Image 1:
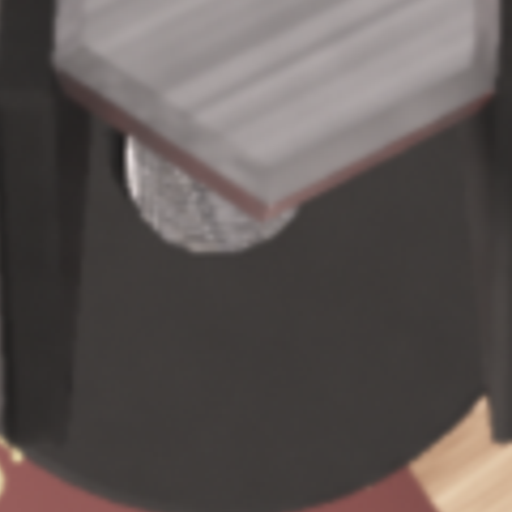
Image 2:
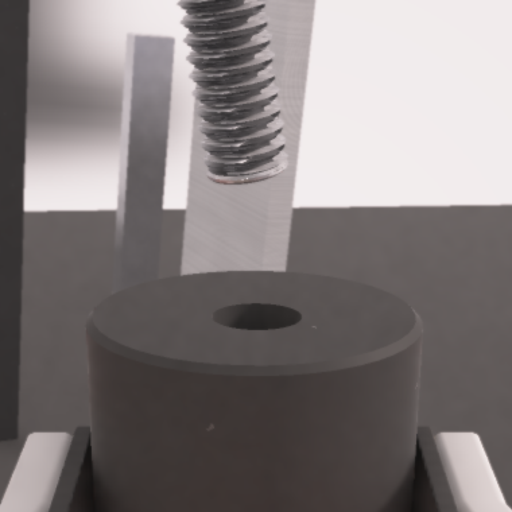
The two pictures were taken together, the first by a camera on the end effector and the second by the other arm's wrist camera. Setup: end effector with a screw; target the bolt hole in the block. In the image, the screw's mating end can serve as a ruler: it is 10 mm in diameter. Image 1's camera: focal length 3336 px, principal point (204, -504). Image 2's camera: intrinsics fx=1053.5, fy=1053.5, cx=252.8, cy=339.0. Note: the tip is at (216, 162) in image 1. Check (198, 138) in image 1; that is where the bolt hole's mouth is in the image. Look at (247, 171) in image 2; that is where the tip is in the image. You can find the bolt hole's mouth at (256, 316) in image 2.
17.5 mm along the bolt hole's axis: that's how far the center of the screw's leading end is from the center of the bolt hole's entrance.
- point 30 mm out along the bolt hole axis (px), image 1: (185, 185)
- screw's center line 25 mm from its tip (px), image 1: (235, 101)
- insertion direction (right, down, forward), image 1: [0.02, 0.11, 0.99]
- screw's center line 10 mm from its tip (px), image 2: (234, 86)
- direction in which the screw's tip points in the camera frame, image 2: [0.14, 0.88, 0.45]
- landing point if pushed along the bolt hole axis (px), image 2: (246, 314)
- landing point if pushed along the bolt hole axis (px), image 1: (221, 137)
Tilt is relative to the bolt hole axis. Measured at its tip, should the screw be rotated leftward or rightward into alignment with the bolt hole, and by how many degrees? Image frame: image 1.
Rightward, 3°
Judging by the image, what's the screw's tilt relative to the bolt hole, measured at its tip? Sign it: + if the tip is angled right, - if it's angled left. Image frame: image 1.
-3°
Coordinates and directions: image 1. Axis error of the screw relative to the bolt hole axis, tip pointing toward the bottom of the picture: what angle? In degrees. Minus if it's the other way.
11
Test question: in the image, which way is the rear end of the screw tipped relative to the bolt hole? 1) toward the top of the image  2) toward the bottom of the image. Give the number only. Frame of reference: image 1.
1
